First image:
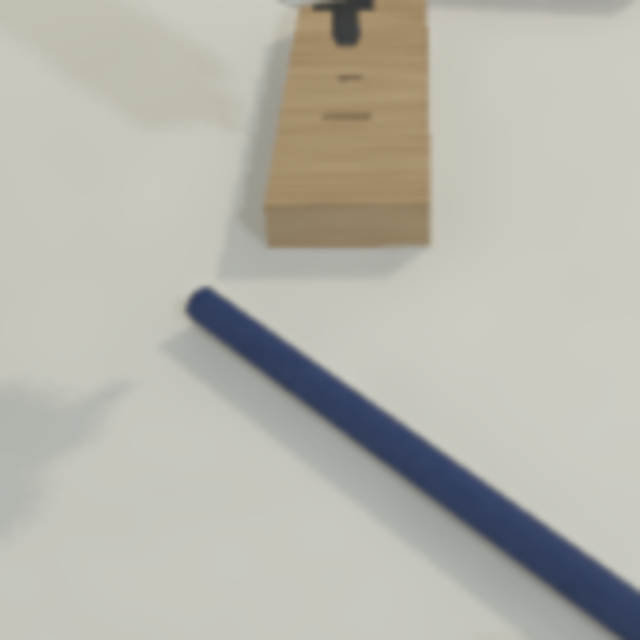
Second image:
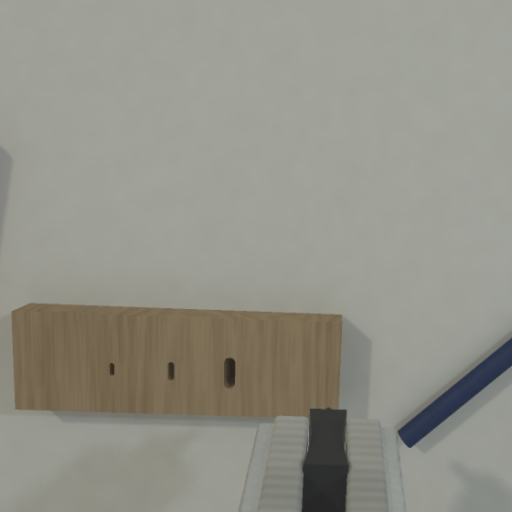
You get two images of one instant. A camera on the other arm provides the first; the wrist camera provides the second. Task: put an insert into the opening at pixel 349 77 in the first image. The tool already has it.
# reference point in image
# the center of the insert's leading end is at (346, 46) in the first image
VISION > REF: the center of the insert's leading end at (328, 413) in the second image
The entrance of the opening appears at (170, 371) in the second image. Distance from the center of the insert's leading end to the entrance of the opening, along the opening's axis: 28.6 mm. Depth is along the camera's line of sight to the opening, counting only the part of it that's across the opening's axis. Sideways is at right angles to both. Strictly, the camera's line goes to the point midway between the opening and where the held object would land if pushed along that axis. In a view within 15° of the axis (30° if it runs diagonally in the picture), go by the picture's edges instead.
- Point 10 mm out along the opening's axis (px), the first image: (347, 32)
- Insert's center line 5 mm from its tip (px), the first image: (345, 17)
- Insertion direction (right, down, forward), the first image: [0.04, 0.86, 0.50]
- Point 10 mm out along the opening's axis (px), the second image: (159, 385)
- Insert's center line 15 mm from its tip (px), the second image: (326, 447)
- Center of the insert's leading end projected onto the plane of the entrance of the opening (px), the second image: (330, 368)
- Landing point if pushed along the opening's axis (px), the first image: (353, 195)
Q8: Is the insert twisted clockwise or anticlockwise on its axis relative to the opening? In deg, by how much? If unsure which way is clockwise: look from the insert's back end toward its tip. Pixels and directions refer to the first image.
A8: 0°
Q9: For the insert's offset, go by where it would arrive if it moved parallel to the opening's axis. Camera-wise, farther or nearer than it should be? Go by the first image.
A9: Nearer
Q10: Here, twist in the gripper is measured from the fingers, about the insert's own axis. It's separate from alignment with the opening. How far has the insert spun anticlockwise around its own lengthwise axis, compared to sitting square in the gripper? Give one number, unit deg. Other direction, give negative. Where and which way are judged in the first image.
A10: 0
